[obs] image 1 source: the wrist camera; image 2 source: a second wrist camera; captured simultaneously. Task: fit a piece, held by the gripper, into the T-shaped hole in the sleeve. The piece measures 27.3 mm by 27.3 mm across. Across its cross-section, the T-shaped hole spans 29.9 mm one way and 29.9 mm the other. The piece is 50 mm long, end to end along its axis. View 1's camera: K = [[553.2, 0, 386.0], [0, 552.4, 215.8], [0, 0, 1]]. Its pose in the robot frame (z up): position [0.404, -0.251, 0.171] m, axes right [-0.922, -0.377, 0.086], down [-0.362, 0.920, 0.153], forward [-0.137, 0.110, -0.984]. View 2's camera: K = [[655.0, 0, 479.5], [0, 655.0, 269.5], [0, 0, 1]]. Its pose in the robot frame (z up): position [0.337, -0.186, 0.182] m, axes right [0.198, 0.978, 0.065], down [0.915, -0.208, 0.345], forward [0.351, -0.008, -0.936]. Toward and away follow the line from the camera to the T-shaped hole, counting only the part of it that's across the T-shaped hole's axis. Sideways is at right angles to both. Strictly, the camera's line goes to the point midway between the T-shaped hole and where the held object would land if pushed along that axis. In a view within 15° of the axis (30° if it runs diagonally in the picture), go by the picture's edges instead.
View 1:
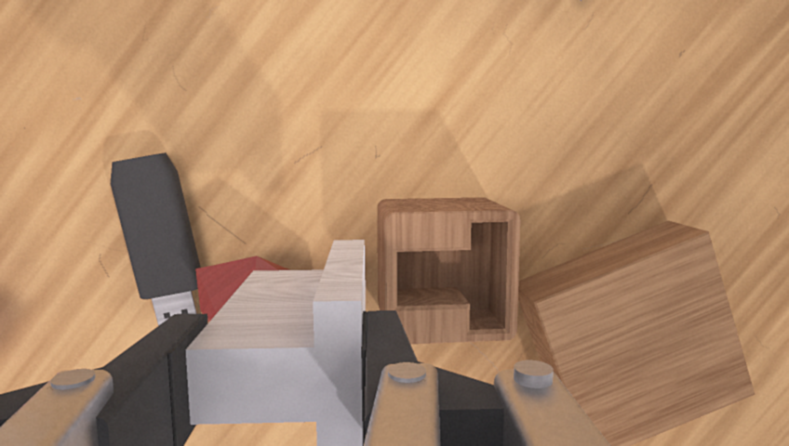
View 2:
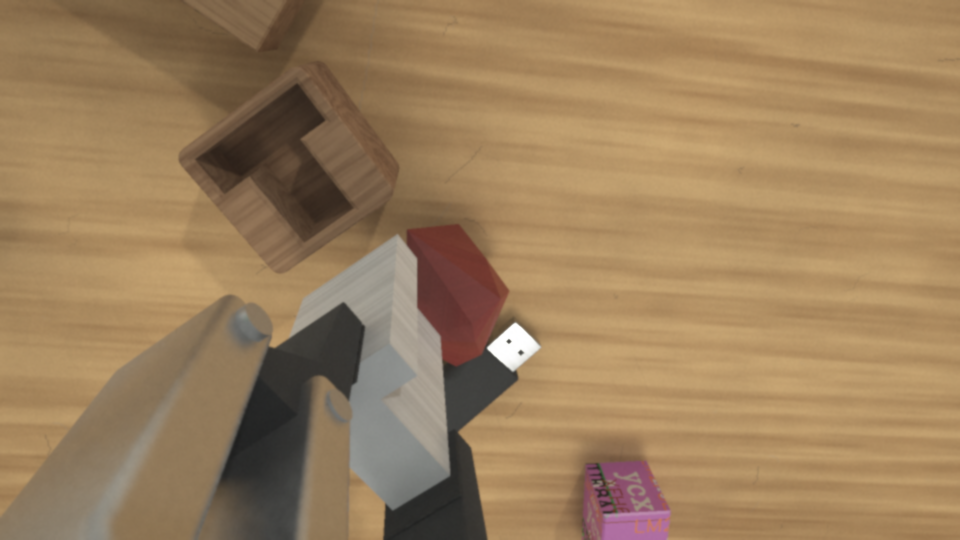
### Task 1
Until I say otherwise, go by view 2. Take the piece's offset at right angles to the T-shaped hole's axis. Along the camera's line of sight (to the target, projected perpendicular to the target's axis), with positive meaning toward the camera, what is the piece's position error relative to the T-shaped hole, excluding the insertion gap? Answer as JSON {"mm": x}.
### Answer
{"mm": -17.7}
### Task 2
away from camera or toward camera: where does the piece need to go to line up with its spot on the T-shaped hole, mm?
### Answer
toward camera, 17.7 mm
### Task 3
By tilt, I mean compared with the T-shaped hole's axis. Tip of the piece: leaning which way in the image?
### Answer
Left
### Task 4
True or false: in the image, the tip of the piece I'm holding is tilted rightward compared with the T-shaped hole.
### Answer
False
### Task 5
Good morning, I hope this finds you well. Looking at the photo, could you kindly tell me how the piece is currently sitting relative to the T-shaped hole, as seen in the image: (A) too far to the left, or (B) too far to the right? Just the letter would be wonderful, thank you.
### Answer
B
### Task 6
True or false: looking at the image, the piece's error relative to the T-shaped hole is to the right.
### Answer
True
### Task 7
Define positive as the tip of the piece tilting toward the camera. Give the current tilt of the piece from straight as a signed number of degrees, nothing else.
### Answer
2.0
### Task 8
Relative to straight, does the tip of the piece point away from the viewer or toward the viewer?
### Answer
toward
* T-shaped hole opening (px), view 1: (452, 278)
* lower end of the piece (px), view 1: (309, 294)
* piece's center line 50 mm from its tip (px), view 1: (276, 384)
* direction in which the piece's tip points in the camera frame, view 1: [-0.03, -0.15, 0.99]
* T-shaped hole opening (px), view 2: (287, 176)
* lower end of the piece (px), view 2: (385, 309)
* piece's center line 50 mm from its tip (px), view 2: (373, 441)
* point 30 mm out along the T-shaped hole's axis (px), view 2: (254, 209)
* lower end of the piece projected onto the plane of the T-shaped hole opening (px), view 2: (388, 296)
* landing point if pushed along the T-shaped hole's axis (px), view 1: (311, 285)
